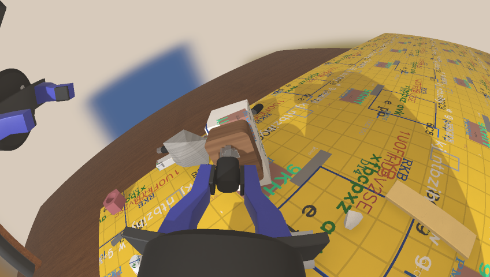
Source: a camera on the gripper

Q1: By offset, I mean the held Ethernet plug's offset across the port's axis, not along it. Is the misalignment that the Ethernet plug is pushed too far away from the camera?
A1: No
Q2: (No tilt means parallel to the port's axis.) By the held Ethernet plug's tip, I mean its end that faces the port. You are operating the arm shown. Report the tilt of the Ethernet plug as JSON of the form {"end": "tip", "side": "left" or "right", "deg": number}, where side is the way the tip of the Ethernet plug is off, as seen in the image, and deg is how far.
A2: {"end": "tip", "side": "left", "deg": 4}
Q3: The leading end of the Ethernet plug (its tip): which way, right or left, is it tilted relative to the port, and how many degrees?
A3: Left, 4°
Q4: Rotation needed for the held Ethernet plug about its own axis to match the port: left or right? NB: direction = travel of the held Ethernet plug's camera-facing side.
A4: Left
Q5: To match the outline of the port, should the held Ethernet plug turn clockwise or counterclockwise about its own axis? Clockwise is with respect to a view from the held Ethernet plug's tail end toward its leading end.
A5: Counterclockwise
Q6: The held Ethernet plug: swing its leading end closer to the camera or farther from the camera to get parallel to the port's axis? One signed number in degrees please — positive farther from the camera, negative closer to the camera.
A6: -2
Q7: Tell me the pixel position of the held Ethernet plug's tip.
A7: x=227, y=151
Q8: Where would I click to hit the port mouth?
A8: x=231, y=155
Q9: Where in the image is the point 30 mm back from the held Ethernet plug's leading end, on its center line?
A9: x=227, y=177
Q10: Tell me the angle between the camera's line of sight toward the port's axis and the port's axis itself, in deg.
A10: 39 deg
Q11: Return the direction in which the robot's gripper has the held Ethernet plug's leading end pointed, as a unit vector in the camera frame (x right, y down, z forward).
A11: [-0.08, -0.55, 0.83]
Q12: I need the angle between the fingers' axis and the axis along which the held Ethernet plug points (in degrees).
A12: 3 deg
